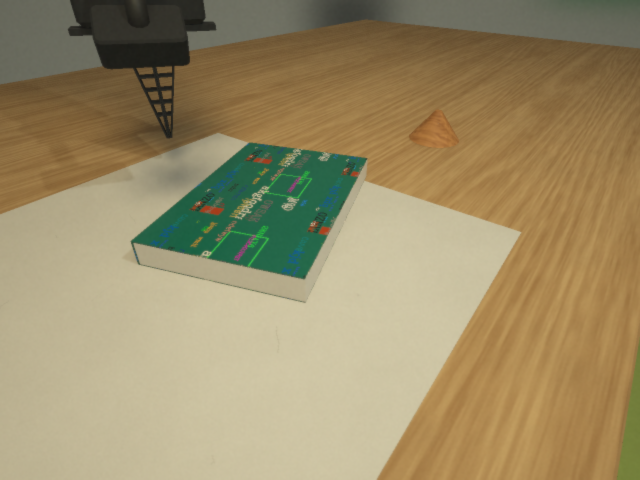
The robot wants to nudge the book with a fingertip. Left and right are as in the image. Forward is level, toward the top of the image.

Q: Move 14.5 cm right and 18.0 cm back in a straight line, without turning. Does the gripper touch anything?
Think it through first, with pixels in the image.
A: Path of the gripper's tip: [169, 136] to [299, 234]
Height above the table: 3.1 cm to 3.1 cm
Nothing is in the way.
Answer: No
